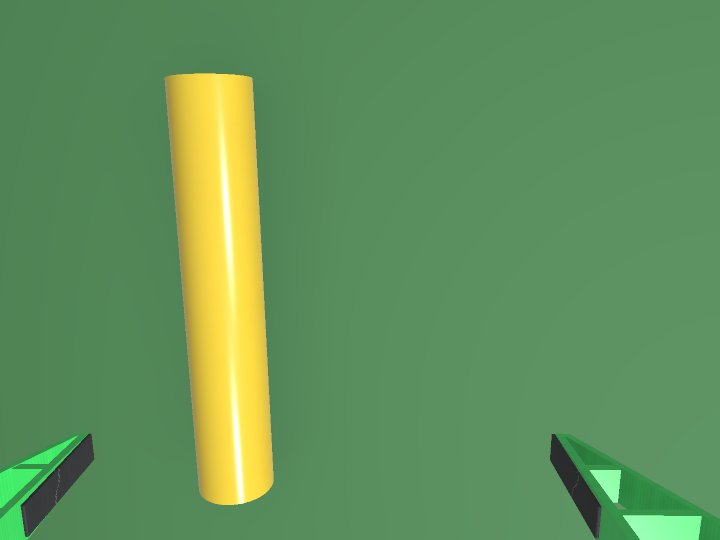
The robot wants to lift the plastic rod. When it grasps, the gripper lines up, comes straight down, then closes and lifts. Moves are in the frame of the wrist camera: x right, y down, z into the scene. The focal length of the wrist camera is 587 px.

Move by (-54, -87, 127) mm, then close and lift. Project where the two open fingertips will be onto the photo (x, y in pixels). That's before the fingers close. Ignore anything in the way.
(101, 160) and (331, 159)

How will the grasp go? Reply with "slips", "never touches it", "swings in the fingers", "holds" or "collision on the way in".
holds
